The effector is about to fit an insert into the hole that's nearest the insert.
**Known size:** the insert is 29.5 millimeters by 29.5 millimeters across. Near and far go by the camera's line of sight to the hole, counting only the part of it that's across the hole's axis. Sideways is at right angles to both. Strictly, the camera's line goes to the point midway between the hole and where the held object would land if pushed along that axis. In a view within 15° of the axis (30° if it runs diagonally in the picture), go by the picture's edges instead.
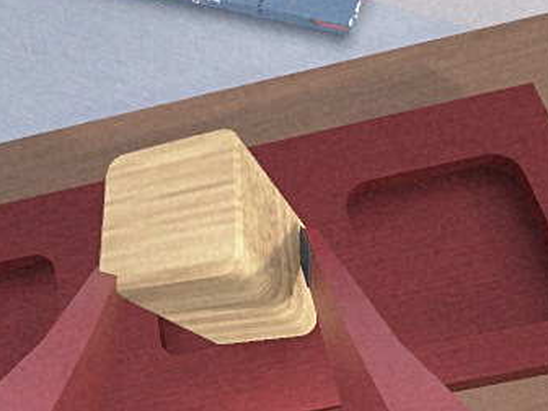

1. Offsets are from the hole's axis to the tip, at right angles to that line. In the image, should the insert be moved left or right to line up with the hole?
Left

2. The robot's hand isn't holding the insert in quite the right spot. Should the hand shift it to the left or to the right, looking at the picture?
It should shift it to the left.

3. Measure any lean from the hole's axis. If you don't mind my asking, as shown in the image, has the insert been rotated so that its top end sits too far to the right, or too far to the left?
Its top end sits 14° too far to the left.

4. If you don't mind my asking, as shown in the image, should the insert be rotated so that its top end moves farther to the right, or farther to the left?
Its top end should move 14° farther to the right.

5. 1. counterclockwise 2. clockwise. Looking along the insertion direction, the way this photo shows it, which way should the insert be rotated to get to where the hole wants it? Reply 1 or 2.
1

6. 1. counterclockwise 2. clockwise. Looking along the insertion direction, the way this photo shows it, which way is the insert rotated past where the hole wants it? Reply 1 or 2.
2

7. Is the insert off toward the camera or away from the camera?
toward the camera
